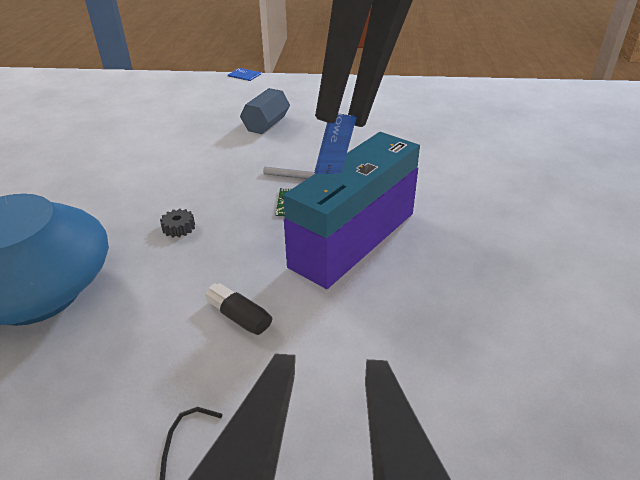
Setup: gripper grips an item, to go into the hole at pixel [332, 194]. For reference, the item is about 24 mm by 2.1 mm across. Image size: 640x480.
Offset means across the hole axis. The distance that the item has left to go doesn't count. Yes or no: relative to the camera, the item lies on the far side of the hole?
No

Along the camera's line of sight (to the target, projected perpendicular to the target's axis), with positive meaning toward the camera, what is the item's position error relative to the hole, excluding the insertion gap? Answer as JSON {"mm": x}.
{"mm": 16.1}

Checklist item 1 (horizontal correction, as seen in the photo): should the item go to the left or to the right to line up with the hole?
Right

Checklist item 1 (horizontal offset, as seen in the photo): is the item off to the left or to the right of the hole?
Left

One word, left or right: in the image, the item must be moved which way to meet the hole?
right

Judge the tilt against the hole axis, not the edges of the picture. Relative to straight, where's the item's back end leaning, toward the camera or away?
It's leaning away from the camera.

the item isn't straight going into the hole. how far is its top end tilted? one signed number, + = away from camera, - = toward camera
+21°

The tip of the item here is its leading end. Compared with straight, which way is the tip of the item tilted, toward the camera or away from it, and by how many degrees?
Toward the camera, 21°

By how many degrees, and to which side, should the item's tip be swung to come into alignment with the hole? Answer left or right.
15 degrees, right

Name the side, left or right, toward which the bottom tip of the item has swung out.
left
